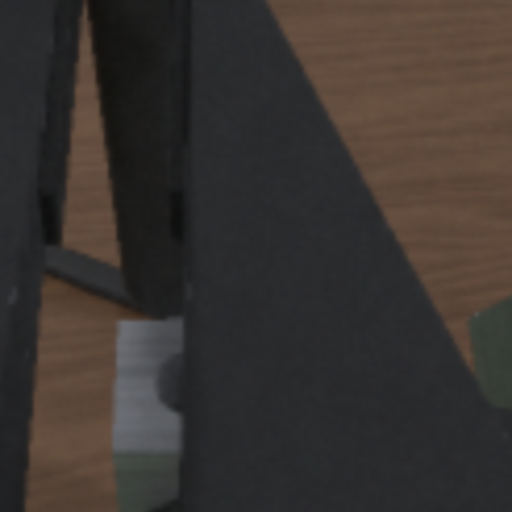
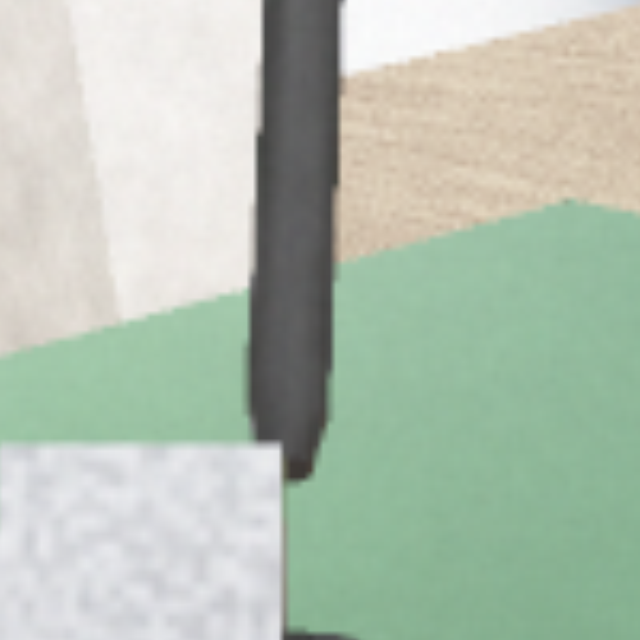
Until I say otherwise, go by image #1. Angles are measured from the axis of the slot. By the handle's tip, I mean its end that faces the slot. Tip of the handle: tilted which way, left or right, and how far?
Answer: 1.6° to the right

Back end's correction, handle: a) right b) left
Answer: a

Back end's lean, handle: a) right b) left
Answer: b

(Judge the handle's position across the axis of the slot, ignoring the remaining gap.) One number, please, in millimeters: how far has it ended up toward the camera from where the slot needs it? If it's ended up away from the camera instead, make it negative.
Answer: -8 mm

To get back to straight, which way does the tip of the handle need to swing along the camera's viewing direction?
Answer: Away from the camera

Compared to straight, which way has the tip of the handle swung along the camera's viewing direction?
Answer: Toward the camera

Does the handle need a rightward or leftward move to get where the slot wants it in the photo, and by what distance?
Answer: Rightward, 4 mm

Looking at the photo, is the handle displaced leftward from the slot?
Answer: Yes

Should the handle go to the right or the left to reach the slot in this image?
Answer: The right
